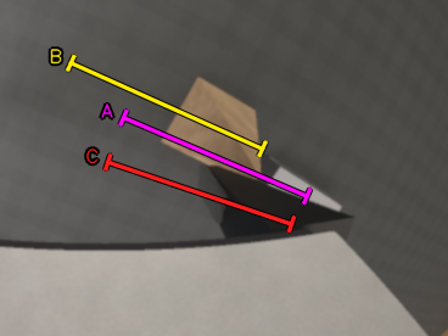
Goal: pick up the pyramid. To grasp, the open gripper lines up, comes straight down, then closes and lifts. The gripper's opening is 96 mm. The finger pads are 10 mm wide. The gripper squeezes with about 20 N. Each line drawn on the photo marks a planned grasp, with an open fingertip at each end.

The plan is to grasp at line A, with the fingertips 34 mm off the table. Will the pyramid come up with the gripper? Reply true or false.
true
